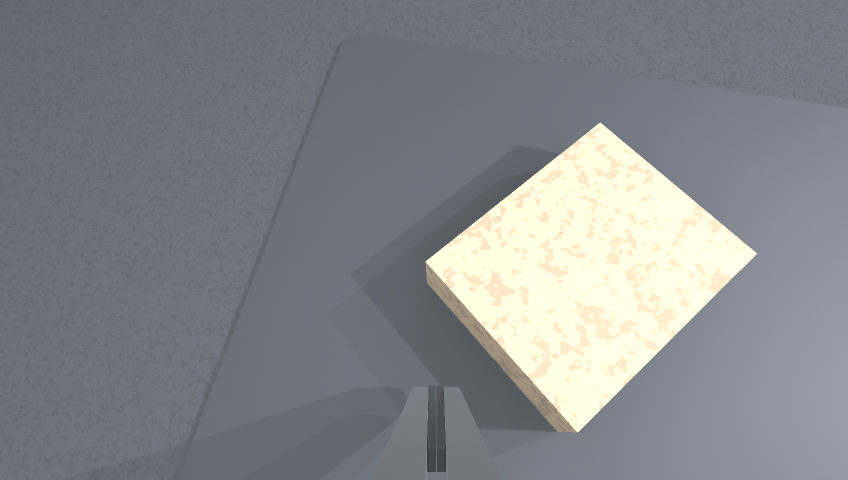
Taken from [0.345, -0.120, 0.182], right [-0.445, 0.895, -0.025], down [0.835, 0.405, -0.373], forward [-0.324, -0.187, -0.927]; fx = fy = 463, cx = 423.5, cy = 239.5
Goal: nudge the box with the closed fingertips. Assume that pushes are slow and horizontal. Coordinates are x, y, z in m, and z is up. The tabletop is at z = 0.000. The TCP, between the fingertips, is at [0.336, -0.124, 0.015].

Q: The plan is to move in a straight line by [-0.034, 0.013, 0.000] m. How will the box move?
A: It slides along with almost no turn.
